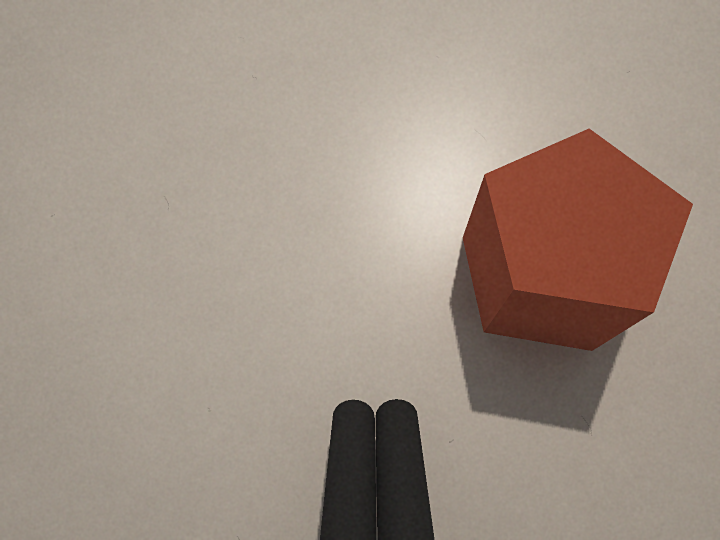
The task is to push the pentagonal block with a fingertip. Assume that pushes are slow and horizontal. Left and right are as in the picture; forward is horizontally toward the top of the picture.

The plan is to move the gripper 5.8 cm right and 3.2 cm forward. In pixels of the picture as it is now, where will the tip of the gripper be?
[558, 314]

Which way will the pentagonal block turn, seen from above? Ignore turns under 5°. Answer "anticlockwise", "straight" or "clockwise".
anticlockwise
